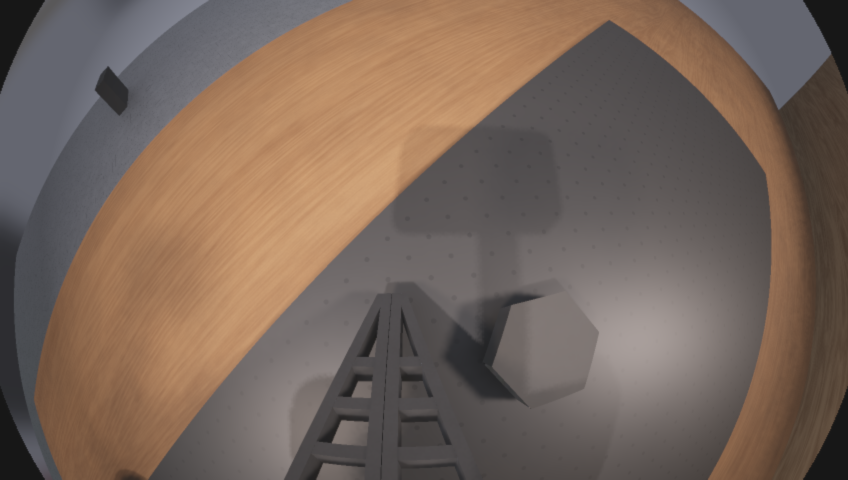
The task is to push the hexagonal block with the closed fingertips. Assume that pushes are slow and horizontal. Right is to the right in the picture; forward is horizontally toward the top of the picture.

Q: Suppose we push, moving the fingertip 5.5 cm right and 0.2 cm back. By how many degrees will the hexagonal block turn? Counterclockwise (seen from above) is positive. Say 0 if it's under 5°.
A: -25

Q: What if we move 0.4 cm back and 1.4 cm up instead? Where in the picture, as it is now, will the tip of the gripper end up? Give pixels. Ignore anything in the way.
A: (388, 309)

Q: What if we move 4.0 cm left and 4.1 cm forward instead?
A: (303, 200)

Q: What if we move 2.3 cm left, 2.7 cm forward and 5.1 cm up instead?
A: (281, 157)

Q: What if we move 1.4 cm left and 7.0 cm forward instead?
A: (369, 143)
